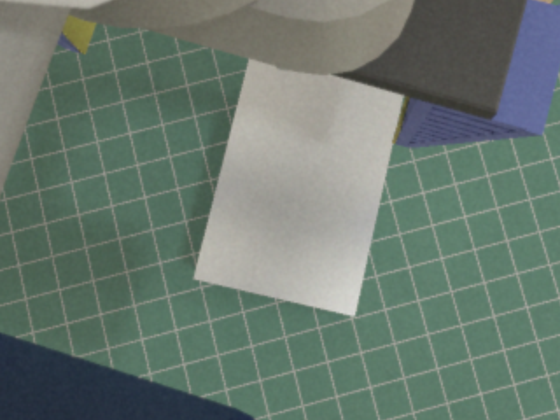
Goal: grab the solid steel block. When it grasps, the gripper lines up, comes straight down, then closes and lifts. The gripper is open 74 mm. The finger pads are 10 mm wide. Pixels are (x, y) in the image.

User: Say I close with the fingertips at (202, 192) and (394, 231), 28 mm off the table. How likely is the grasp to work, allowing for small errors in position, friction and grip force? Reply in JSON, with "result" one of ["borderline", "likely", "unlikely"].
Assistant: {"result": "borderline"}
